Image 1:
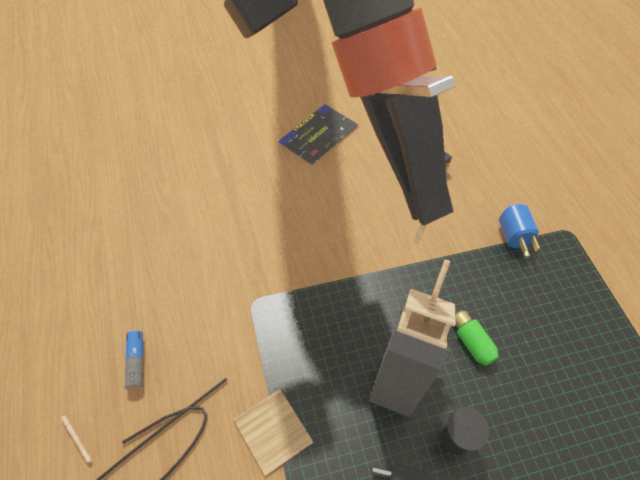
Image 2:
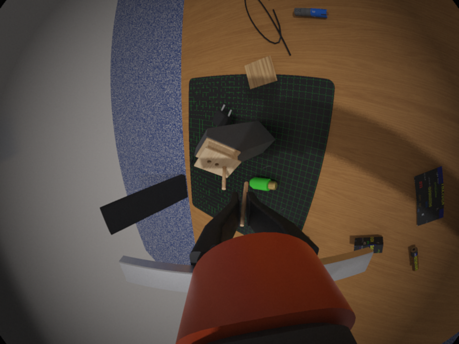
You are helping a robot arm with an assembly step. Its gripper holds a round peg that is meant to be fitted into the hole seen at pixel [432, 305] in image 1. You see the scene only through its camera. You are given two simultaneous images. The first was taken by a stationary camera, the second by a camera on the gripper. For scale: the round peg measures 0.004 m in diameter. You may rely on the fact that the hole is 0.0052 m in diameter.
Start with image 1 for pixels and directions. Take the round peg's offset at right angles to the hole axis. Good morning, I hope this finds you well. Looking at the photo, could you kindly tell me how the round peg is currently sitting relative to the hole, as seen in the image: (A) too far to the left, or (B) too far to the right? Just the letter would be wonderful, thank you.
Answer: A
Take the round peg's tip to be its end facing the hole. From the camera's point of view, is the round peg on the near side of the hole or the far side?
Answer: The far side.
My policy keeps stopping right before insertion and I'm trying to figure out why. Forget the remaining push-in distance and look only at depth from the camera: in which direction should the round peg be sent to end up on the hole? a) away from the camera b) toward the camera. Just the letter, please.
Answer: b
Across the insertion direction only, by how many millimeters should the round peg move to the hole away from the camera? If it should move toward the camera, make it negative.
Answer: -21.5 mm
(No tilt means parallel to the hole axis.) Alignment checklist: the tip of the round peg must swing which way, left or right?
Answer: right
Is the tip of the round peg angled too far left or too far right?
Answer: Too far left
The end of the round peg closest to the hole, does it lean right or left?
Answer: It leans left.
